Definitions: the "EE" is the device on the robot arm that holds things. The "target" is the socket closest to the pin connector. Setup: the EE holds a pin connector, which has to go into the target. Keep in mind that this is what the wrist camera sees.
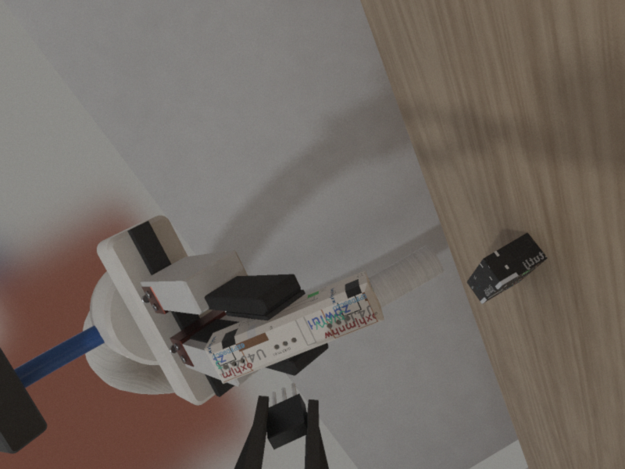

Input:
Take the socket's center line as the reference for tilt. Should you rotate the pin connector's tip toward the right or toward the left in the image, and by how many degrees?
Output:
Toward the right, 10°
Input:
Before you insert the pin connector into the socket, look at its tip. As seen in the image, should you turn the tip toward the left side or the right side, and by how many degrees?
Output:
The right side, 10 degrees
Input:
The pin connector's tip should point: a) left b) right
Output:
b
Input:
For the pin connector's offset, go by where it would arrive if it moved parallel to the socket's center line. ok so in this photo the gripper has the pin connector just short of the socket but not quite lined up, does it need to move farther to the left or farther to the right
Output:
farther to the left
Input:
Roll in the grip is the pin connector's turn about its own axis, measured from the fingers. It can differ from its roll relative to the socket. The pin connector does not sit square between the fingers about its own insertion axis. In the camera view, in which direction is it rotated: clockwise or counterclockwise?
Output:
Counterclockwise
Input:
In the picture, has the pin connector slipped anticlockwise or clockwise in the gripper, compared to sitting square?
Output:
anticlockwise
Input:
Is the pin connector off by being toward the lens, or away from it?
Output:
Away from the lens, 5 mm.
